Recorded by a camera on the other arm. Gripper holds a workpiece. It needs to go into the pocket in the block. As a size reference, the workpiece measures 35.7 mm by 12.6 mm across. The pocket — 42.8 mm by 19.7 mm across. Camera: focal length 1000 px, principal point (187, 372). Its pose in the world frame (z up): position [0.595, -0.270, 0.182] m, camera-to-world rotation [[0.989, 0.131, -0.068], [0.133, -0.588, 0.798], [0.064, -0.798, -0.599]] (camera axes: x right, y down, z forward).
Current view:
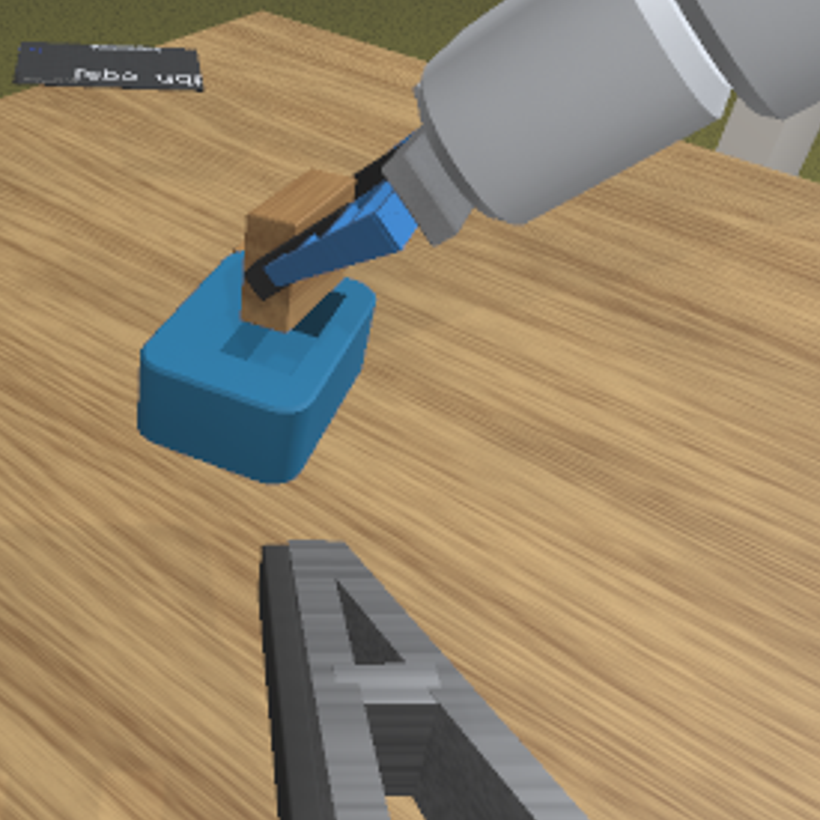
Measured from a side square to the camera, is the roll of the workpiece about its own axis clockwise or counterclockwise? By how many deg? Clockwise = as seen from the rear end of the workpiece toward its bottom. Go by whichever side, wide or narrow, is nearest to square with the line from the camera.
Clockwise, 23°
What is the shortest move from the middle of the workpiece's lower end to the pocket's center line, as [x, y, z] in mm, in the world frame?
[-1.1, 2.9, 0.0]
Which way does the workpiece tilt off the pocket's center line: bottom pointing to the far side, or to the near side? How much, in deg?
Near side, 5°
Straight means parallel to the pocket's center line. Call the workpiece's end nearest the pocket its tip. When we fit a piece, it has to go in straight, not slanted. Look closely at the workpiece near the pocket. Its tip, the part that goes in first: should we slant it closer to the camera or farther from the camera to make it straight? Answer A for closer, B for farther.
B
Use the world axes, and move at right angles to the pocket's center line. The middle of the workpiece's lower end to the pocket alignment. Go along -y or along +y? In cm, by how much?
+y, 0.29 cm
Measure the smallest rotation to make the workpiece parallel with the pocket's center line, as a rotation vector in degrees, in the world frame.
[5, 3, 0]
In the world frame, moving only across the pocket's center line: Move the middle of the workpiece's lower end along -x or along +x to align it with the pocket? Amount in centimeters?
-x, 0.11 cm
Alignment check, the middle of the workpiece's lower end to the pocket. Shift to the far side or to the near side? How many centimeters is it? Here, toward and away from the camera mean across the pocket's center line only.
Far side, 0.28 cm
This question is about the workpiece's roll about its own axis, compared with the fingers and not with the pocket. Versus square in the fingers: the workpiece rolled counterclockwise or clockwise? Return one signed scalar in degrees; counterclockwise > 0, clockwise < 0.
-5
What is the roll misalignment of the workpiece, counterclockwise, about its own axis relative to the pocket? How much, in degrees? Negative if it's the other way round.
-5
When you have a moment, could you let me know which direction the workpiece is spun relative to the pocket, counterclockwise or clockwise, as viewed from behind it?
Clockwise
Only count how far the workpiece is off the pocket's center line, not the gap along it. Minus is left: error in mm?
1.2 mm
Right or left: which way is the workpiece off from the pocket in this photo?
It's off to the right.
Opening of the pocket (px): (286, 321)
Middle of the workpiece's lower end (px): (294, 299)
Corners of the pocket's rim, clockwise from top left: (281, 275), (347, 295), (292, 375), (218, 351)
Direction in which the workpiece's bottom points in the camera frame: [-0.02, 0.85, 0.52]
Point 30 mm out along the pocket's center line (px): (301, 220)
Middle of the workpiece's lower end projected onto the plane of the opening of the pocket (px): (289, 328)
